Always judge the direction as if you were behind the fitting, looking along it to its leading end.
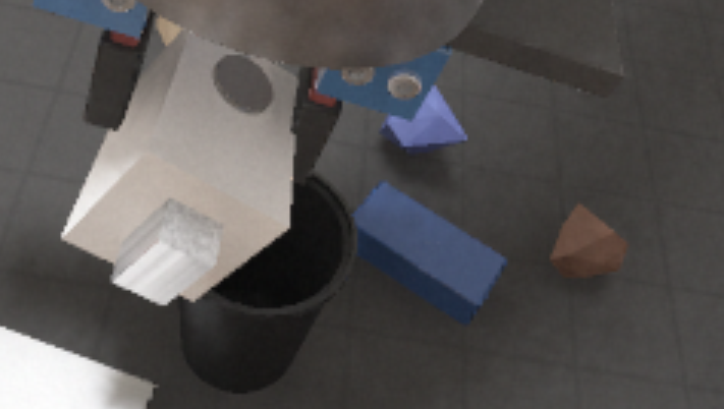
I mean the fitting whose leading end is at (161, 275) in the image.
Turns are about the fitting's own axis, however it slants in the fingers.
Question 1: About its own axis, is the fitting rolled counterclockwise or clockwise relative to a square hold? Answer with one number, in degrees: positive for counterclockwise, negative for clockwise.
+19
